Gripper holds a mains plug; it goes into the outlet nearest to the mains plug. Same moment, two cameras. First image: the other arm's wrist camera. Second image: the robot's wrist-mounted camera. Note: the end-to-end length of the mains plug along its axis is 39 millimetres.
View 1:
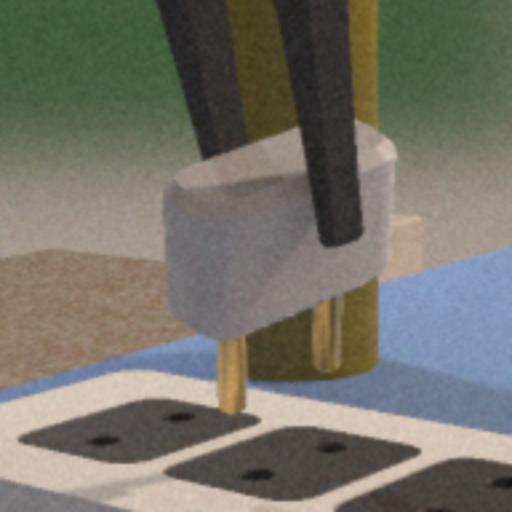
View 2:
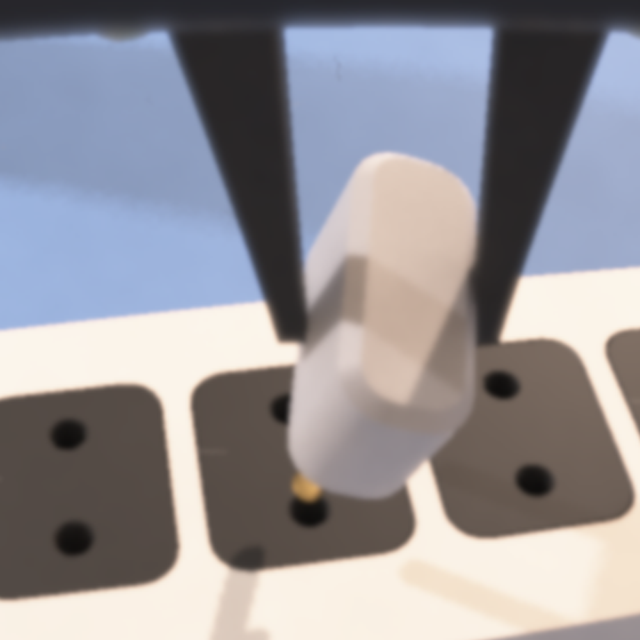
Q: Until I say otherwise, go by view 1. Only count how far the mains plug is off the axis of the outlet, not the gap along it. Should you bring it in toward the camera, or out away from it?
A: Out away from it
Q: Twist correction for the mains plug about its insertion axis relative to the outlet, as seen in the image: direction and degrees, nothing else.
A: counterclockwise 12°
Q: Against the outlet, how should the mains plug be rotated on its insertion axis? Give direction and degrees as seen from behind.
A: Anticlockwise 12°
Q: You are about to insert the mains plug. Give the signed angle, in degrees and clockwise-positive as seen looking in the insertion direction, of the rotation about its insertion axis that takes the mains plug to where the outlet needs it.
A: -12°
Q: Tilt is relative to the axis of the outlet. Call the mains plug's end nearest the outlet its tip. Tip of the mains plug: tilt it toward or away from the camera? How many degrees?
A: Toward, 20°
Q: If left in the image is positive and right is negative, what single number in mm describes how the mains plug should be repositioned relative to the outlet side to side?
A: -2 mm
